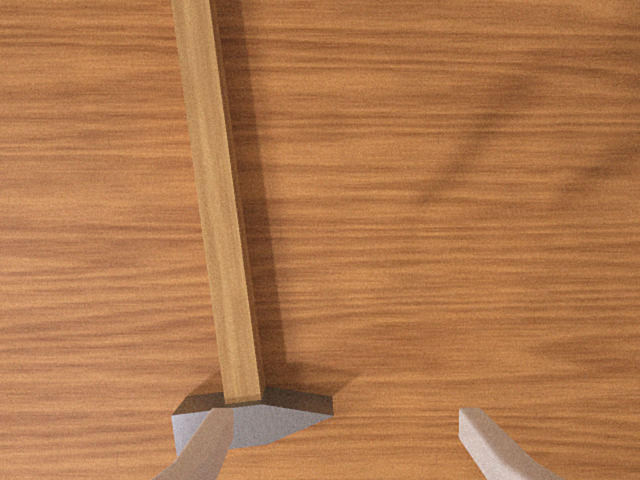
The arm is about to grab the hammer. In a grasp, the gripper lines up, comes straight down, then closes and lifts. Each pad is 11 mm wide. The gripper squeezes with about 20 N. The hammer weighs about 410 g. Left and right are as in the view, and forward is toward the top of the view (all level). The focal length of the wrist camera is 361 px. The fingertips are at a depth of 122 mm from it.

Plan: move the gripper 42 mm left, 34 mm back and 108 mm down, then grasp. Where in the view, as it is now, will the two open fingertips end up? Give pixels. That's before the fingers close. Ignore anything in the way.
(206, 385) and (325, 384)

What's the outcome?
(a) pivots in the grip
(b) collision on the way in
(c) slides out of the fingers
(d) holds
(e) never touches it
d
